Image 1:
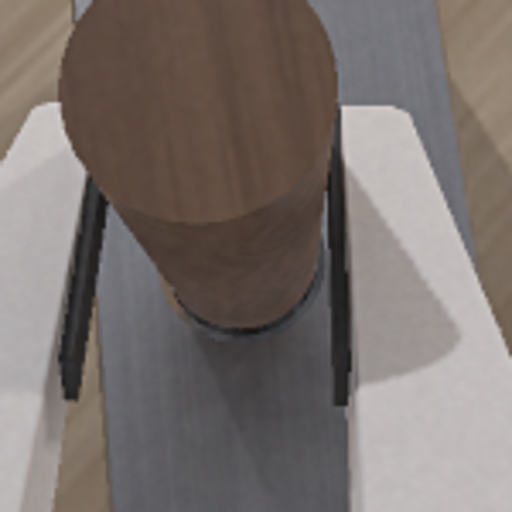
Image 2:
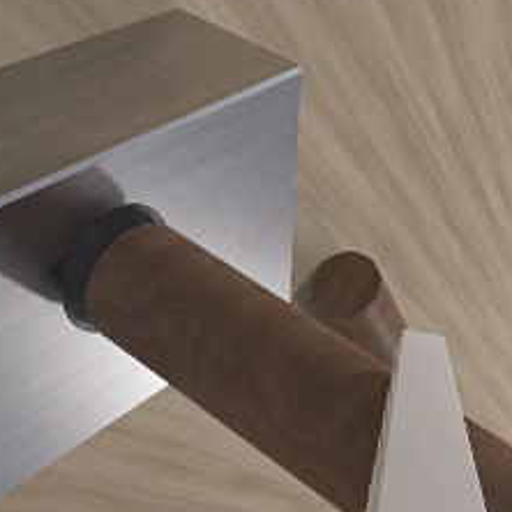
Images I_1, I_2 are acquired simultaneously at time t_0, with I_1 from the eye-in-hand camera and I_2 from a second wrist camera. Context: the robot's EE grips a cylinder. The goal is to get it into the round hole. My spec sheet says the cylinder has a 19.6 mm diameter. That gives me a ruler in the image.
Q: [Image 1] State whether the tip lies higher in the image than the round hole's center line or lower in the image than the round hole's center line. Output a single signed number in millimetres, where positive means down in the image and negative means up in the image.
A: 0

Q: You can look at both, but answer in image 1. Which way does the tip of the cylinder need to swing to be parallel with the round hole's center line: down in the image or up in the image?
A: Down

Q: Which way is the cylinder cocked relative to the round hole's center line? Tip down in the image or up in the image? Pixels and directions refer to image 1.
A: Up
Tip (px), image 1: (240, 250)
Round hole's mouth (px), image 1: (241, 258)
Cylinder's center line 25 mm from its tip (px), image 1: (231, 216)
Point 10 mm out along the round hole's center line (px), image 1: (238, 241)
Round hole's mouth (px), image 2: (118, 269)
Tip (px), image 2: (139, 282)
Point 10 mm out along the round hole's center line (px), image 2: (164, 298)
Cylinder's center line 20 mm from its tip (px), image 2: (230, 345)
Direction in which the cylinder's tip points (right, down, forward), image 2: [-0.77, -0.52, 0.37]
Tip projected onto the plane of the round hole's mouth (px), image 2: (118, 269)
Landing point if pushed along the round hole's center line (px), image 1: (241, 258)

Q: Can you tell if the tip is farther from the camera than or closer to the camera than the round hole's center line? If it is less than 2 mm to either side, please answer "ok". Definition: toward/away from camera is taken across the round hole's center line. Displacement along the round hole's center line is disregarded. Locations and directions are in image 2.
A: ok
